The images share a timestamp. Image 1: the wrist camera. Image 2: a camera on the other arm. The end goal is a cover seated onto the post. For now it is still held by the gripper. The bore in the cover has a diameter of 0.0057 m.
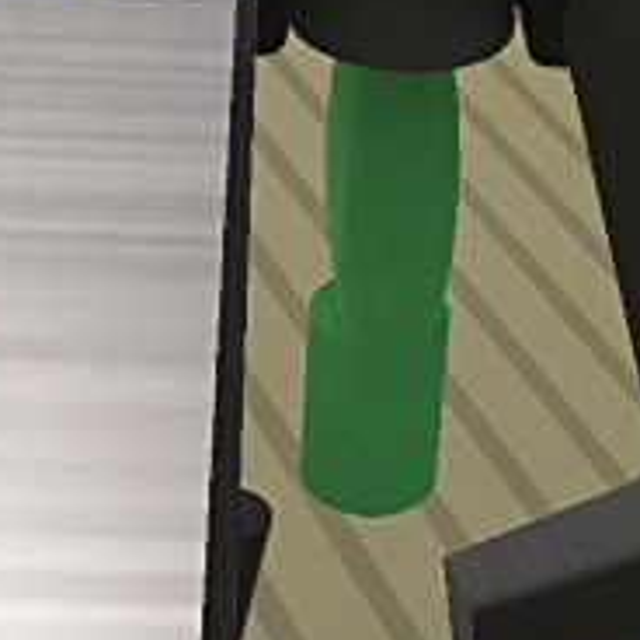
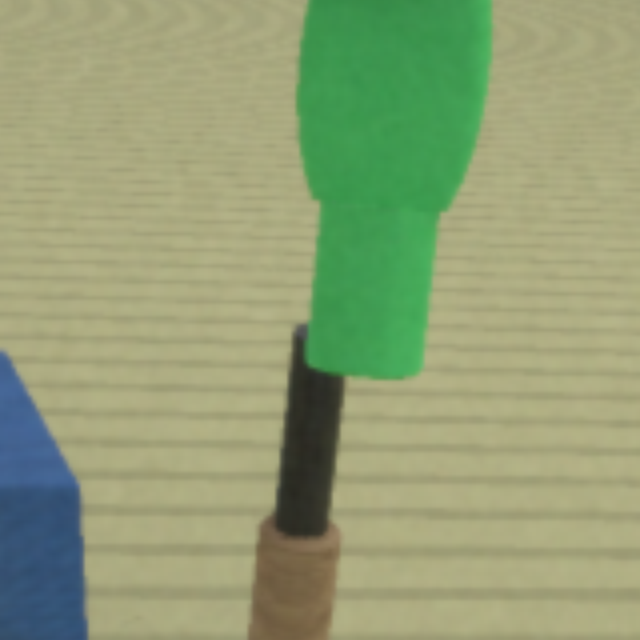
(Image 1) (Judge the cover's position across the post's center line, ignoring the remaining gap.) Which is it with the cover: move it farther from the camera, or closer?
Move it closer to the camera, 6.7 mm.
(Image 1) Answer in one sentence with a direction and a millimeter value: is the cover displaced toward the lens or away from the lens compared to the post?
It is displaced 6.7 mm away from the lens.
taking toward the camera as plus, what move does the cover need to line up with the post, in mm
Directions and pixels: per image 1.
+6.7 mm
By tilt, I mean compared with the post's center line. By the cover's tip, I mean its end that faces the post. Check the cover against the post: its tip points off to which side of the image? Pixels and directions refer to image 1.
Right
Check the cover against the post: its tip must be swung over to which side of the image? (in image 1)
Left
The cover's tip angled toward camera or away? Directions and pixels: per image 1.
away
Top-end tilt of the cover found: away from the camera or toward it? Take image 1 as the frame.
The top end is tilted 4° toward the camera.
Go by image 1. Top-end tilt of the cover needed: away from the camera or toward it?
The top end needs tilting 4° away from the camera.
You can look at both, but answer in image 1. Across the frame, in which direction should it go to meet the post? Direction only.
left
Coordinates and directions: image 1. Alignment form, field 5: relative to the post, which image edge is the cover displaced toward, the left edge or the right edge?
Right edge
